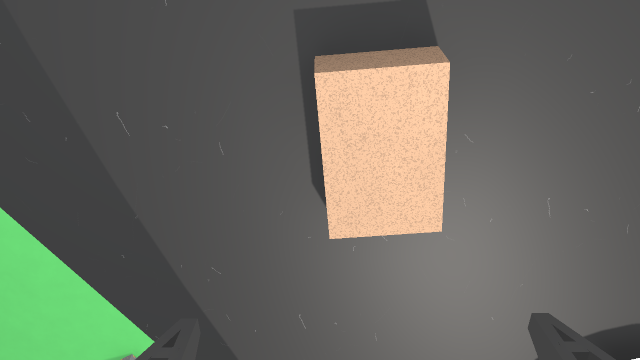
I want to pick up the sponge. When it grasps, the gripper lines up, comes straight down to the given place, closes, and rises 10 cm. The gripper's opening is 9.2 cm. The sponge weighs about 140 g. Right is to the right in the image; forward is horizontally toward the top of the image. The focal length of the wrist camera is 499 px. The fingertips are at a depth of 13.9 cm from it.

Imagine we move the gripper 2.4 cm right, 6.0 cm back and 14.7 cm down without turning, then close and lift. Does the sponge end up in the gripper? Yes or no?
Yes

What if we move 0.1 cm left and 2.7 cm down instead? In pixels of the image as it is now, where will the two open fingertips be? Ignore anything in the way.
(213, 263) and (496, 258)
